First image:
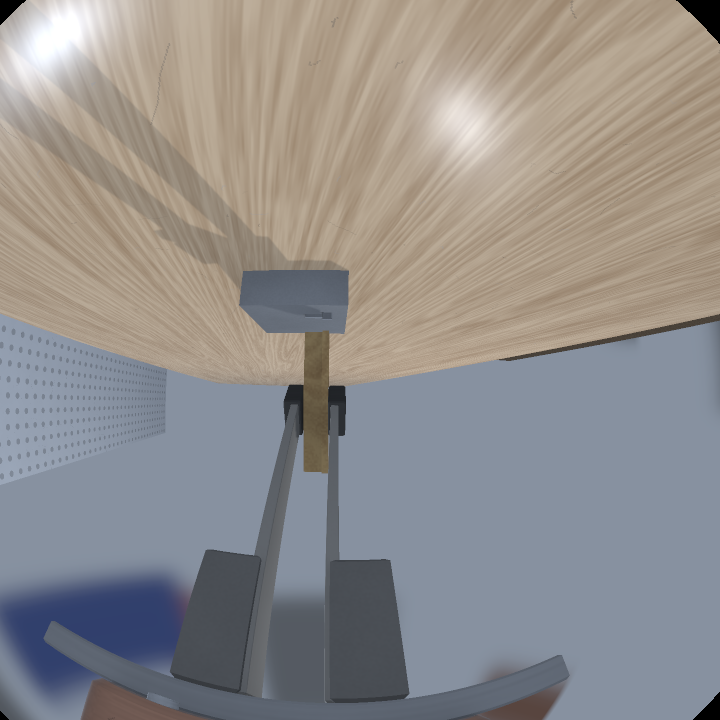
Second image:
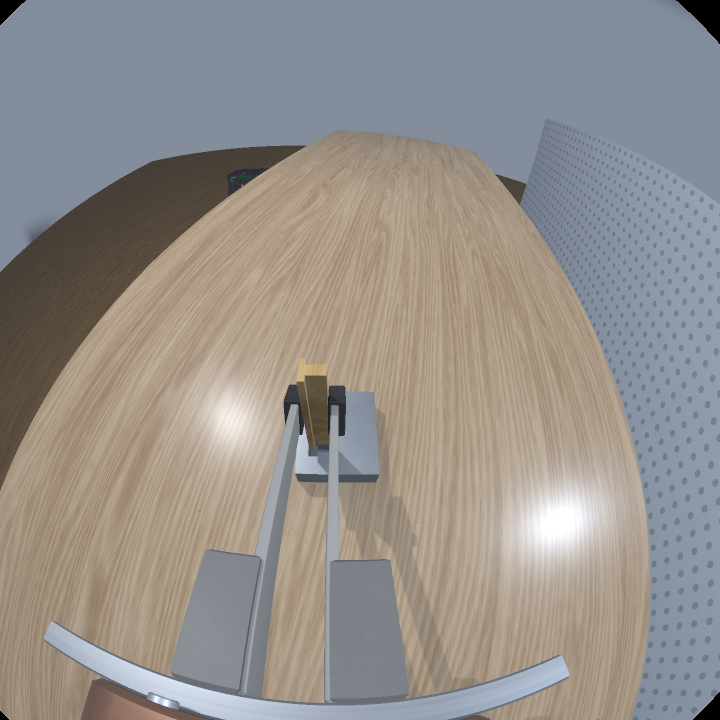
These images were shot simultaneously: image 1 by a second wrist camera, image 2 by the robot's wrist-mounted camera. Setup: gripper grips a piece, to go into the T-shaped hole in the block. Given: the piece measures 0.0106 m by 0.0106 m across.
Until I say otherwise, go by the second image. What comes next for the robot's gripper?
It's lined up and straight, so guide it straight in.
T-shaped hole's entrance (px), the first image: (318, 316)
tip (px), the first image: (317, 333)
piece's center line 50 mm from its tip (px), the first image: (316, 446)
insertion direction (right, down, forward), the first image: [0.01, -0.99, 0.10]
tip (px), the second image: (319, 439)
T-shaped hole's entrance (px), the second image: (320, 445)
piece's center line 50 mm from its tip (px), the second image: (313, 387)
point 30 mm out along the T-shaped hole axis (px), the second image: (317, 420)
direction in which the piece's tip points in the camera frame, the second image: [-0.04, 0.61, 0.79]
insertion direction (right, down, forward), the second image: [-0.05, 0.61, 0.79]
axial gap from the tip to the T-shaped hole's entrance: 8 mm
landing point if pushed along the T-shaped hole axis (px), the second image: (320, 445)
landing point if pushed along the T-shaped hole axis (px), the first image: (317, 316)
